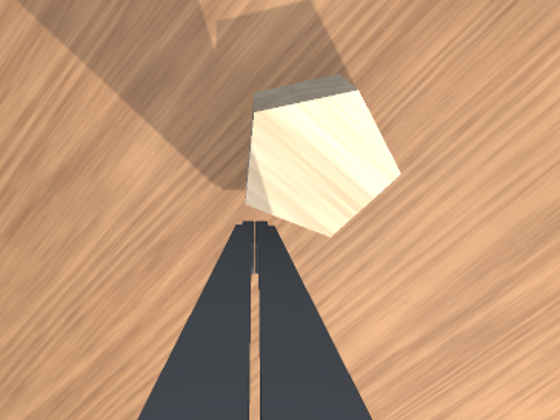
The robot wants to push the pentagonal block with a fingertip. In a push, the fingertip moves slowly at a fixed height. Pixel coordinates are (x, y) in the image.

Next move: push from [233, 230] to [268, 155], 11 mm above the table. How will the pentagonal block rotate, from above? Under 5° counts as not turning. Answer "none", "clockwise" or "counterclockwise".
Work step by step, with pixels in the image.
In the image, it goes mostly up.
The center of mass is at [311, 150]. Projected to the push's height, it's at [309, 145].
The push's line passes left of the center of mass.
Pushing up, left of the center of mass, turns it clockwise.
Answer: clockwise
